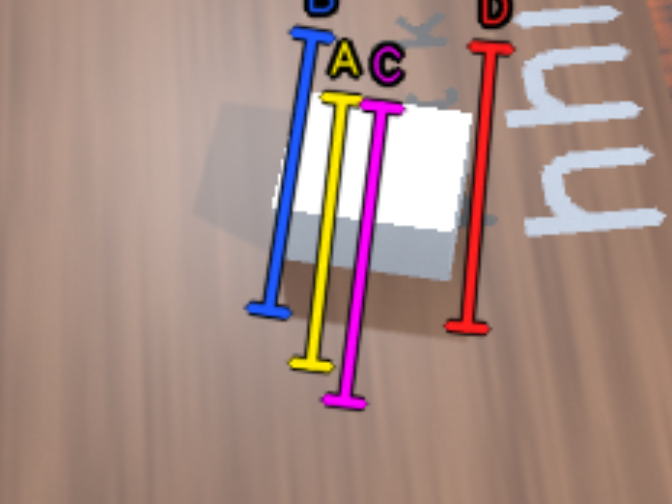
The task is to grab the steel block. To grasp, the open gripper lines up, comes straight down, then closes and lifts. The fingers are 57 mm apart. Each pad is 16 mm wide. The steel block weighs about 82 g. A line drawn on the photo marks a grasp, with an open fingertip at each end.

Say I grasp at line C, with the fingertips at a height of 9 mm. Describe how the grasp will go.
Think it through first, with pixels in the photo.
Open fingertips: (344, 401) and (382, 106)
Way in: clear.
The fingers overlap it by 7 mm from their tips.
Width at the pads: 23 mm
Once gripped, the pads press on it head-on.
Weight: about 82 g
Center of mass: (374, 186), 0 mm horizontally from the middle of where it's gripped
The pads can hold that.
Answer: It's held firmly, and lifts cleanly.
